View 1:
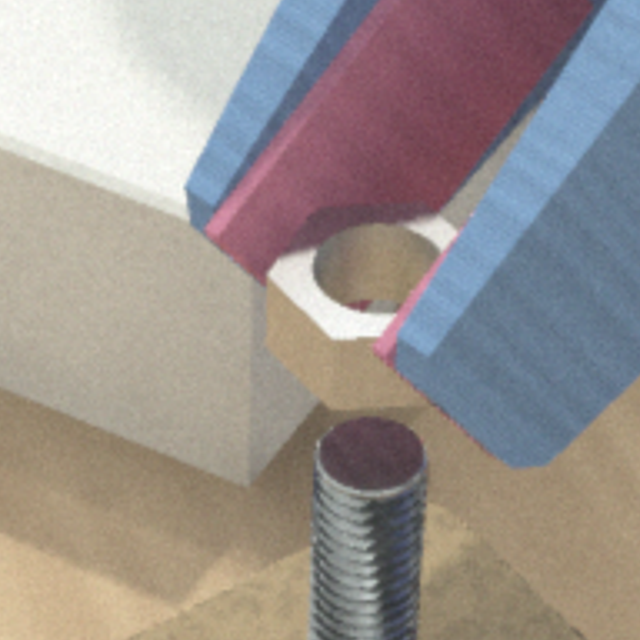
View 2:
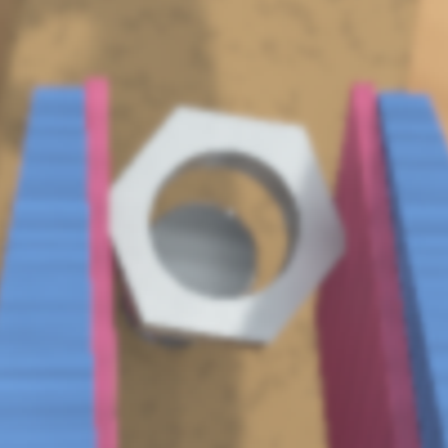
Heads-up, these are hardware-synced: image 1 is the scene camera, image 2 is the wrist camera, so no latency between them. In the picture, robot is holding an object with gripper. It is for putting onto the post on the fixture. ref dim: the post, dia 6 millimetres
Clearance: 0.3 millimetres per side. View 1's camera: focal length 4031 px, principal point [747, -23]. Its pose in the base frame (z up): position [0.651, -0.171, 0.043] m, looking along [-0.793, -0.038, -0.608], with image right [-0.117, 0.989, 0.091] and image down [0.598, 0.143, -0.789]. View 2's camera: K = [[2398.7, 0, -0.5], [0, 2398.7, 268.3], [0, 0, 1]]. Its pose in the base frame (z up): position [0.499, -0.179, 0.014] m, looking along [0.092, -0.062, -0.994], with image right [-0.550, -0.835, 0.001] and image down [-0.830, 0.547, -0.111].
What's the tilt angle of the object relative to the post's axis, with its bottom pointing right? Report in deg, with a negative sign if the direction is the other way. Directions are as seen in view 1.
0
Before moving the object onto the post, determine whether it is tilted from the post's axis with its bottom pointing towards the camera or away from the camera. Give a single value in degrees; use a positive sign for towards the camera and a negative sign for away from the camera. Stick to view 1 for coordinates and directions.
0
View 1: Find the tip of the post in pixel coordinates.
[371, 453]
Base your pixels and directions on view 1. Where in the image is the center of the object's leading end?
[376, 344]
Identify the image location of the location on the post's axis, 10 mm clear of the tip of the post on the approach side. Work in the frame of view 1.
[378, 309]
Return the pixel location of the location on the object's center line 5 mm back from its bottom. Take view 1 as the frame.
[379, 270]
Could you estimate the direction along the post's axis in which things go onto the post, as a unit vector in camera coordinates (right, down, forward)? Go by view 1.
[-0.09, 0.79, 0.61]
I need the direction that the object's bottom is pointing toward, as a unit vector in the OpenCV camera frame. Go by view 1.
[-0.09, 0.79, 0.61]
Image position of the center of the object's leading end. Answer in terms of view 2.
[213, 239]
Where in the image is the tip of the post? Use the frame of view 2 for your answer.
[200, 259]
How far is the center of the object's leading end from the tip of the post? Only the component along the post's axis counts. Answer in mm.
7.7 mm
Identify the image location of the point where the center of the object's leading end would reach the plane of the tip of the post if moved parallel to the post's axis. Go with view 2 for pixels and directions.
[199, 258]
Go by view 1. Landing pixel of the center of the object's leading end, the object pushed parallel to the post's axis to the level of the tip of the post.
[371, 454]
